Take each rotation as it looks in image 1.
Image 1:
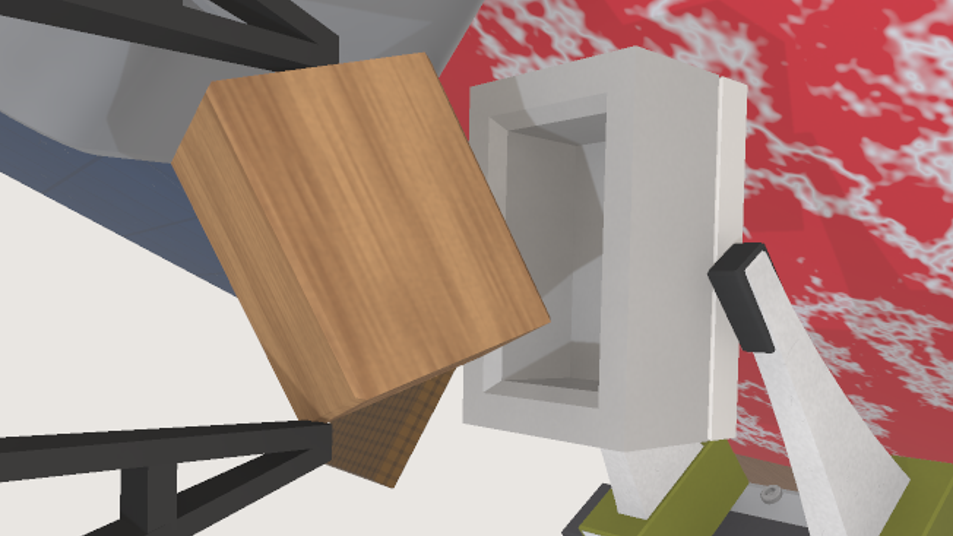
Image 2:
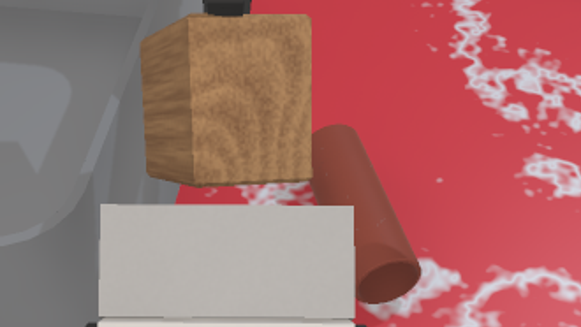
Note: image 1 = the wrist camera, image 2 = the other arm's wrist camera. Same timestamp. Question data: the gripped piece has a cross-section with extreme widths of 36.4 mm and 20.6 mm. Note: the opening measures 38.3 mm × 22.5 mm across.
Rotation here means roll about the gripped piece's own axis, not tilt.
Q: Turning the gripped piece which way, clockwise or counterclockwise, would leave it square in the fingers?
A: Clockwise
